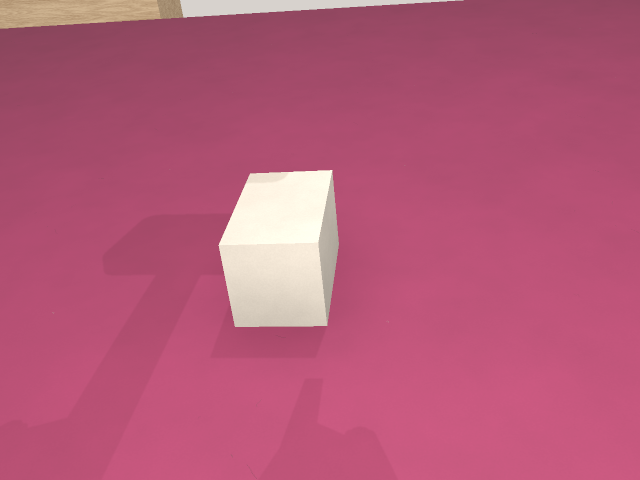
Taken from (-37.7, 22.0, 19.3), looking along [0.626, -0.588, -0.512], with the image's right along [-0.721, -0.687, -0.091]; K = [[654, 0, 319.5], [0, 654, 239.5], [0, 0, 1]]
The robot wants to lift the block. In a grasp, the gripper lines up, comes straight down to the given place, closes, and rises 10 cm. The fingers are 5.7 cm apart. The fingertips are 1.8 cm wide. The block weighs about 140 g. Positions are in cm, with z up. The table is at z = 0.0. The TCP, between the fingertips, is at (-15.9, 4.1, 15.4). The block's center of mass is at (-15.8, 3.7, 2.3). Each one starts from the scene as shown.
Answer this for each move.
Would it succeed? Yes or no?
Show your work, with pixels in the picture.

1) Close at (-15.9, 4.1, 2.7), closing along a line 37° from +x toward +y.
Open fingertips: (226, 243) and (338, 241)
Their height above the table: 2.7 cm
Way in: clear.
The fingers overlap it by 2.0 cm from their tips.
Width at the pads: 4.4 cm
Once gripped, the pads press on it head-on.
Weight: about 140 g
Center of mass: (286, 244), 0.4 cm horizontally from the middle of where it's gripped
The pads can hold that.
Answer: Yes

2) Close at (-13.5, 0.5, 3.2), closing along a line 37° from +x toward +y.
Open fingertips: (247, 194) and (349, 191)
Their height above the table: 3.2 cm
Way in: clear.
The fingers overlap it by 1.4 cm from their tips.
Width at the pads: 4.4 cm
Once gripped, the pads press on it head-on.
Weight: about 140 g
Center of mass: (286, 244), 3.6 cm horizontally from the middle of where it's gripped
The pads can hold that.
Answer: Yes

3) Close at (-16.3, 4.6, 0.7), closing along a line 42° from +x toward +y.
Open fingertips: (229, 286) and (341, 279)
Their height above the table: 0.7 cm
Way in: clear.
The fingers overlap it by 3.9 cm from their tips.
Width at the pads: 4.5 cm
Once gripped, the pads press on it about 5° from head-on.
Weight: about 140 g
Center of mass: (286, 244), 1.0 cm horizontally from the middle of where it's gripped
The pads can hold that.
Answer: Yes
